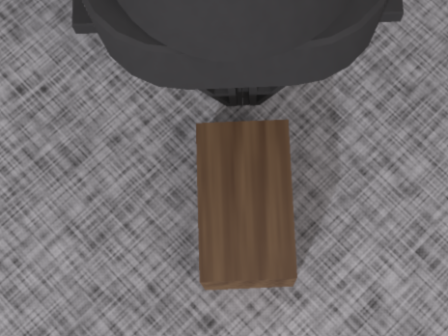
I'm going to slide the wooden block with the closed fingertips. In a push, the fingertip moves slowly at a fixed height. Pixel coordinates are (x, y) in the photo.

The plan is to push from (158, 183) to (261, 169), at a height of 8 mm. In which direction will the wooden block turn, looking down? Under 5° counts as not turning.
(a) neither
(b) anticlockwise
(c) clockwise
c
